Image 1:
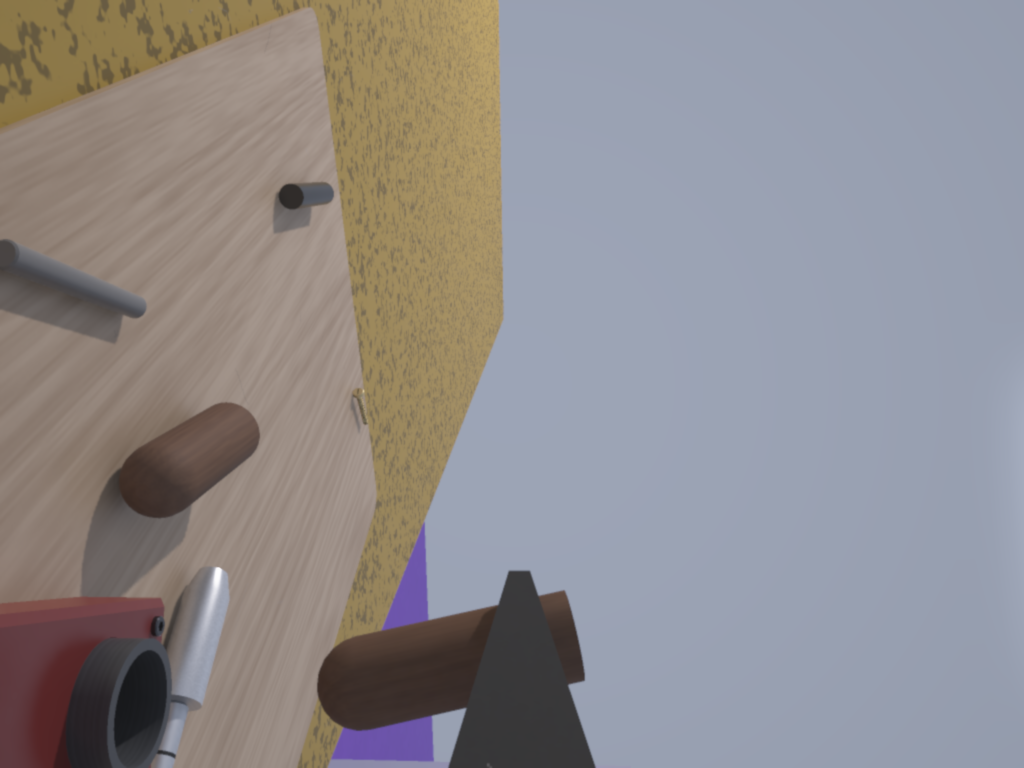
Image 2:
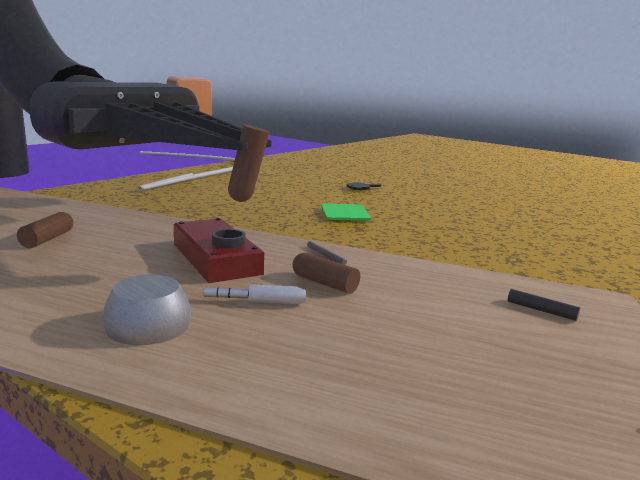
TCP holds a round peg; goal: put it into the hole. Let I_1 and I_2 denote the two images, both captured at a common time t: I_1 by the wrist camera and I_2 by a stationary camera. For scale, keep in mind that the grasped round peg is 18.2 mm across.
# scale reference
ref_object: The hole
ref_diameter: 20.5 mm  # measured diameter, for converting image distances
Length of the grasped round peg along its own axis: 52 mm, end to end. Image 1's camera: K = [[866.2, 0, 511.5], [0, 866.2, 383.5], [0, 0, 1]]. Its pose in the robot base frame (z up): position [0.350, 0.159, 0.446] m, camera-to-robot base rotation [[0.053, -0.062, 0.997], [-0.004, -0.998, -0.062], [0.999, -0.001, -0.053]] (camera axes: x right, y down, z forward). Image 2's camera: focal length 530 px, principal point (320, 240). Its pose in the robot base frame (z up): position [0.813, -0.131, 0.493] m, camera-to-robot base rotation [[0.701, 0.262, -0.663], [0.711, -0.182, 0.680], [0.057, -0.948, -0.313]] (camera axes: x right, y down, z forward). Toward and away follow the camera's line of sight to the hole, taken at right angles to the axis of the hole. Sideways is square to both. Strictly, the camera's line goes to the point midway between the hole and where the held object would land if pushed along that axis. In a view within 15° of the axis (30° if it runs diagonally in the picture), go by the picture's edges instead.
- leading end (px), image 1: (319, 692)
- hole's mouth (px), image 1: (142, 707)
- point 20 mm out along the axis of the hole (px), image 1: (248, 710)
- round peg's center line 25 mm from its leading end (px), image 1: (442, 664)
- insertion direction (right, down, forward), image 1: [-1.00, 0.00, 0.05]
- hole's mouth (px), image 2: (228, 233)
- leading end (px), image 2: (238, 200)
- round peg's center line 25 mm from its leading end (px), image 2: (246, 166)
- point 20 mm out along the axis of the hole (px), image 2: (228, 207)
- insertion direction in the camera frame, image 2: [-0.06, 0.95, 0.31]
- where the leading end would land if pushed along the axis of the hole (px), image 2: (237, 239)
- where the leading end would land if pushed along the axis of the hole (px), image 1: (177, 689)
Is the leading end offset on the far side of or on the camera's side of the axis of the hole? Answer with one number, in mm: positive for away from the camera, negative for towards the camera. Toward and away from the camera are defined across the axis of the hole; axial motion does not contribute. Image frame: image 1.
15
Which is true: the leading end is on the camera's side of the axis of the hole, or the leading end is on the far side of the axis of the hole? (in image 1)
far side
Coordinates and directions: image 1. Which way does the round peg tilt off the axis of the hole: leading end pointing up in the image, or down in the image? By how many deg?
13 deg down
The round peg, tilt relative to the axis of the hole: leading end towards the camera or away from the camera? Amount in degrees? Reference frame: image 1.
2 deg towards
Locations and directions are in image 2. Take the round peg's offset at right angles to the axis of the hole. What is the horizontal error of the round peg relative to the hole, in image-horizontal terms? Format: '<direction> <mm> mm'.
right 6 mm
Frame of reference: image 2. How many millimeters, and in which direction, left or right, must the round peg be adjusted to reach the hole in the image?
6 mm, left
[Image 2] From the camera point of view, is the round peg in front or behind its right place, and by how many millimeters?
In front, 14 mm
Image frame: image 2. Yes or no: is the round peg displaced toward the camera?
Yes
